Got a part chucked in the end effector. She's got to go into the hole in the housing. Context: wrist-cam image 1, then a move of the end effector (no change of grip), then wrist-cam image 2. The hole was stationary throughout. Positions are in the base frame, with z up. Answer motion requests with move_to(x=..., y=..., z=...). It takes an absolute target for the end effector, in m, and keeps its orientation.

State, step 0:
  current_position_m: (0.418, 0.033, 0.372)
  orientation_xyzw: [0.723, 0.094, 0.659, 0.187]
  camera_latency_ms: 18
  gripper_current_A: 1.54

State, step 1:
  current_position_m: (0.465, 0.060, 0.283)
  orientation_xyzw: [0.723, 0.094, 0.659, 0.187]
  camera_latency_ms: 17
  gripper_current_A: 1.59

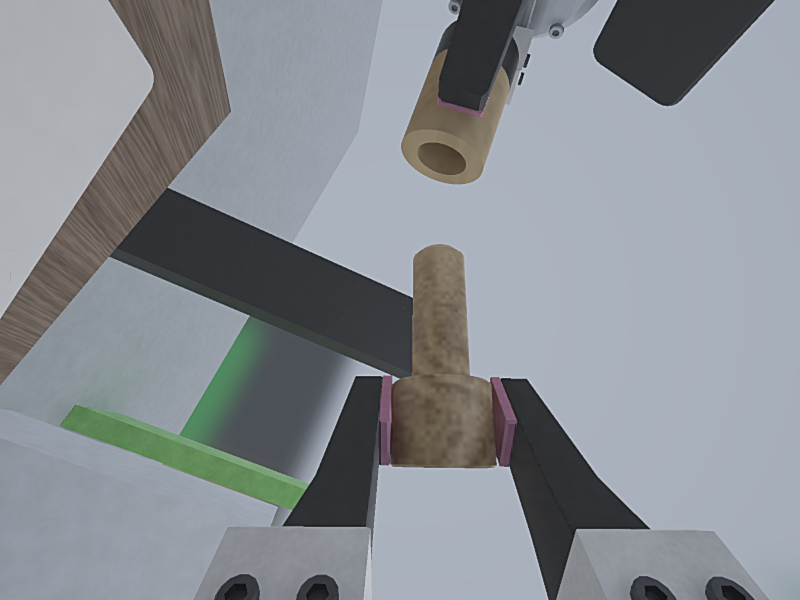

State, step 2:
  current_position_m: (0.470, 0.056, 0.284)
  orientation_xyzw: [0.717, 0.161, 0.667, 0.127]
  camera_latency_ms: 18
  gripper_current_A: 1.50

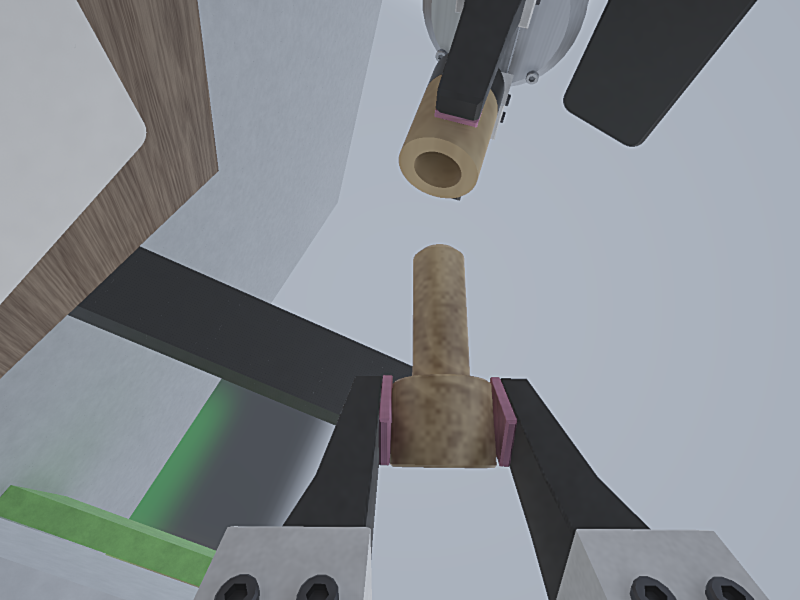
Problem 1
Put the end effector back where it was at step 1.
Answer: move_to(x=0.465, y=0.060, z=0.283)
